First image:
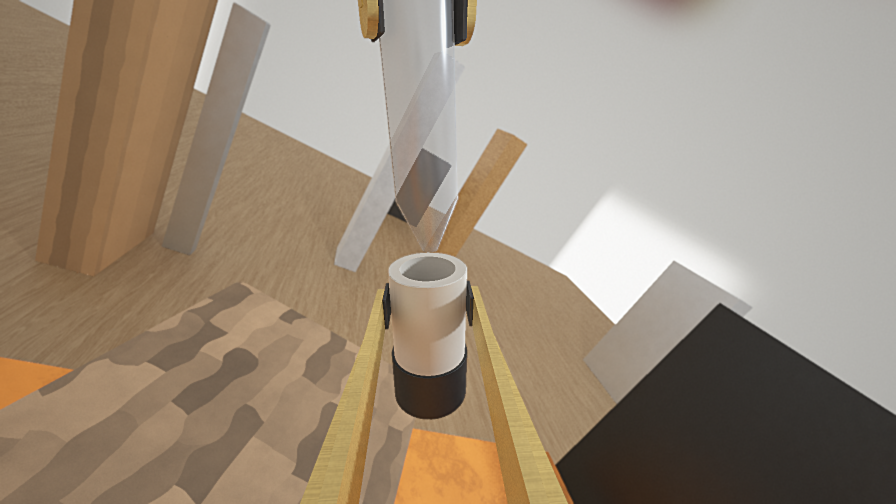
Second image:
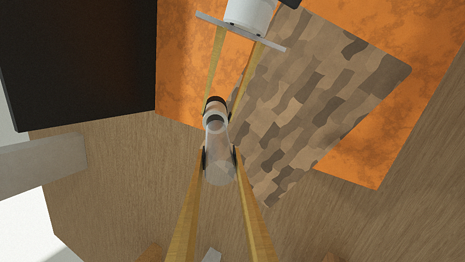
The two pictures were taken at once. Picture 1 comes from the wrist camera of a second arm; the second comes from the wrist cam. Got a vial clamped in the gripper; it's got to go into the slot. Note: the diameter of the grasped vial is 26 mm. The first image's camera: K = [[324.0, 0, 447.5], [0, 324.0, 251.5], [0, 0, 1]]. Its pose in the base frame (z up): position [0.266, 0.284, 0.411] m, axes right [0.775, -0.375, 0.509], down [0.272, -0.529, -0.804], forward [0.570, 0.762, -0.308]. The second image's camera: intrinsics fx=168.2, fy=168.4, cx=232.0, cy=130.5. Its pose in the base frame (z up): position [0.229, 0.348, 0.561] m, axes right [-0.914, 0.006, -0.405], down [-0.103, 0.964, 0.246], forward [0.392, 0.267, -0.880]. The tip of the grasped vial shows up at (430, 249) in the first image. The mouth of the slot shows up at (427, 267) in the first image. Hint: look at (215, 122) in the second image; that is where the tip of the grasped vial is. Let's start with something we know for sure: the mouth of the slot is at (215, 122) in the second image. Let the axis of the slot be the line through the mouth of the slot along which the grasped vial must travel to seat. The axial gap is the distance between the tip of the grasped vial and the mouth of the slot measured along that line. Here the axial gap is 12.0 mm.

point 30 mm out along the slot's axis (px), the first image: (426, 207)
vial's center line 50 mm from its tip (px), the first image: (422, 131)
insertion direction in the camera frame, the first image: [0.00, 0.92, 0.40]
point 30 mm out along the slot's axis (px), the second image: (215, 132)
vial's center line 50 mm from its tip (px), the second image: (217, 139)
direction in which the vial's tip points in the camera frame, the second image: [-0.13, -0.43, 0.89]
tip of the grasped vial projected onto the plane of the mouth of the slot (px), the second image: (215, 119)
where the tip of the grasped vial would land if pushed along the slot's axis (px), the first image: (430, 273)
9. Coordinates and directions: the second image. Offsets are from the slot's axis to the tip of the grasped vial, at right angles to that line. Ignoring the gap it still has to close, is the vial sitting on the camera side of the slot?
Yes
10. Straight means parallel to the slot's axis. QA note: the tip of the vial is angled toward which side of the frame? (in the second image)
Left
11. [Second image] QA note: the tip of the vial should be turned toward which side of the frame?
Right
